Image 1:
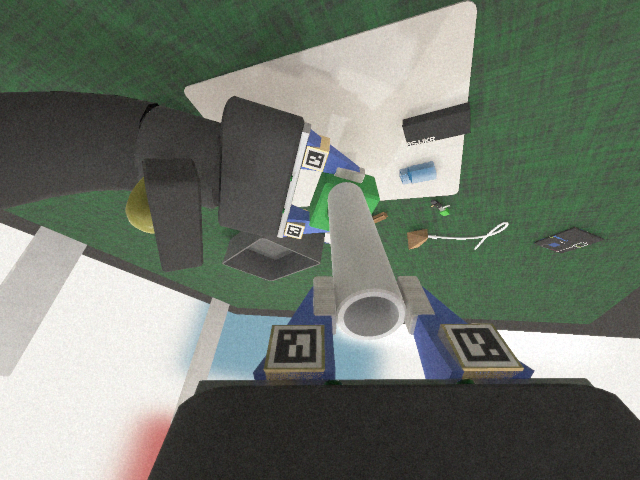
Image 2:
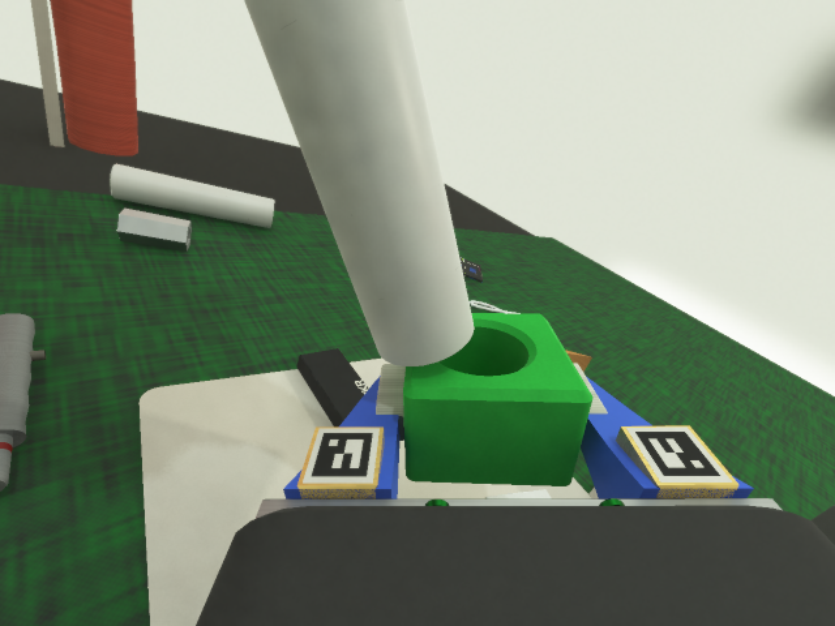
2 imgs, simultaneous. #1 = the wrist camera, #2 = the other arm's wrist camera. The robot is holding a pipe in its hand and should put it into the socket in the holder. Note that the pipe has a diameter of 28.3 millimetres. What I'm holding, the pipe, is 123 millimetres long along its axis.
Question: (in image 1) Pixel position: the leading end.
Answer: [345, 199]
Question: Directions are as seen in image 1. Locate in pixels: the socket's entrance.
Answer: [344, 212]
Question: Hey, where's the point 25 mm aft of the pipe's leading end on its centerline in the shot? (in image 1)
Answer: [348, 213]
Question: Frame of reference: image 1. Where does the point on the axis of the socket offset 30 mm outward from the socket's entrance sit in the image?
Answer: [346, 237]
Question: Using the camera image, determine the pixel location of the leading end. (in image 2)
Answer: [424, 334]
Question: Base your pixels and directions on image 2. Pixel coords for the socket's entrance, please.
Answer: [480, 343]
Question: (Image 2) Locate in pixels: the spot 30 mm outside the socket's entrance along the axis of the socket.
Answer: [487, 248]
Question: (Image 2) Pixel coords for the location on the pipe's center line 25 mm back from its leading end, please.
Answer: [401, 254]
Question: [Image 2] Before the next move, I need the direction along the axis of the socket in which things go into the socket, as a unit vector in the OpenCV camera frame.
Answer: [0.01, 0.90, 0.44]
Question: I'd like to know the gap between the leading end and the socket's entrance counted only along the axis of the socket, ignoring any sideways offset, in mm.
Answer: 6.3
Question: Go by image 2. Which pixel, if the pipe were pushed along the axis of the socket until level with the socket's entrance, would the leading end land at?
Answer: [424, 353]
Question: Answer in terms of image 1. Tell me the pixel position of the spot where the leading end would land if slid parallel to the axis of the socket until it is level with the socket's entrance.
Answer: [345, 195]
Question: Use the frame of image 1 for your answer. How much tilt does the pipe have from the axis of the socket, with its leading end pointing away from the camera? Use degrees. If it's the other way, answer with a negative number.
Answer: 14
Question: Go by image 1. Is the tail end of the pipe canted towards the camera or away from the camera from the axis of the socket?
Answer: towards
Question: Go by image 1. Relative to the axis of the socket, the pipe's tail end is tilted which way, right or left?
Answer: right
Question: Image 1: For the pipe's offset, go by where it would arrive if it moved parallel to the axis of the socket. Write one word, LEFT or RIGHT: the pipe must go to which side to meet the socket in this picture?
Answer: LEFT
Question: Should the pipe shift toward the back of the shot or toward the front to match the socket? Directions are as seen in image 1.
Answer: Toward the back
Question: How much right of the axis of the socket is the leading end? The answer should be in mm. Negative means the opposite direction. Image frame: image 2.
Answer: -16.3
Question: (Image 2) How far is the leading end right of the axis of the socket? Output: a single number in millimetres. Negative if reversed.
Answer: -16.3
